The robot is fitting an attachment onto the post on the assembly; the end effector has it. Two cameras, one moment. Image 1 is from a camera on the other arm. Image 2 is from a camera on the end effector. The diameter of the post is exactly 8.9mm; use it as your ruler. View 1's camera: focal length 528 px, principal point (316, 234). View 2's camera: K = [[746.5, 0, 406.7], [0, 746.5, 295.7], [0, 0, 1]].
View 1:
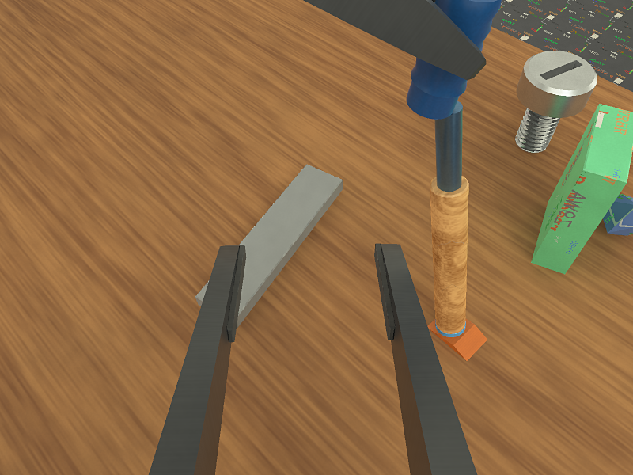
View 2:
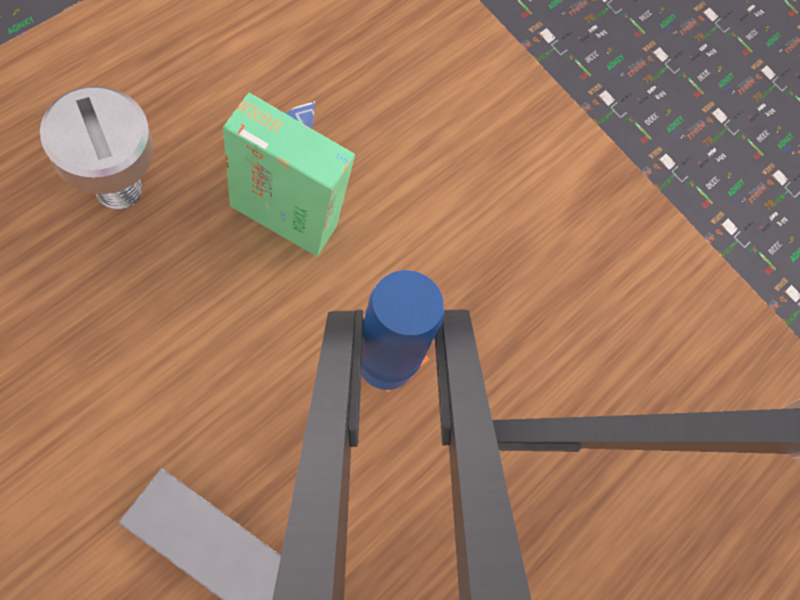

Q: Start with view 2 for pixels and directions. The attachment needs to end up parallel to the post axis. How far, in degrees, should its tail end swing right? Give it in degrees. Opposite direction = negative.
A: -8
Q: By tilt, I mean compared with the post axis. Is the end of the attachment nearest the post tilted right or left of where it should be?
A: left
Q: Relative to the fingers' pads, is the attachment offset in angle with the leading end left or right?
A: left
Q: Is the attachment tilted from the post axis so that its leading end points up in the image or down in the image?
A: down
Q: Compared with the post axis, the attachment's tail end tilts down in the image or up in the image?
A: up
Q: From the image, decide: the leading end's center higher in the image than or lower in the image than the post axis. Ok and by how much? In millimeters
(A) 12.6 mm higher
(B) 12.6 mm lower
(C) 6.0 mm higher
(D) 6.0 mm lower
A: D
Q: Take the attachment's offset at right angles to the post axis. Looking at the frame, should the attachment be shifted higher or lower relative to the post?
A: Higher
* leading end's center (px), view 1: (429, 104)
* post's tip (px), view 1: (448, 107)
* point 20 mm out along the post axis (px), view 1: (447, 49)
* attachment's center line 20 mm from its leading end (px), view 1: (449, 48)
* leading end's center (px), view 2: (386, 363)
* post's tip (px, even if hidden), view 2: (385, 341)
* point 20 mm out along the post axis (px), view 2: (384, 334)
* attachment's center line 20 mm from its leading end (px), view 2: (396, 334)
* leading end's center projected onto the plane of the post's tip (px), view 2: (386, 363)
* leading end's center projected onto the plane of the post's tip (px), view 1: (429, 111)
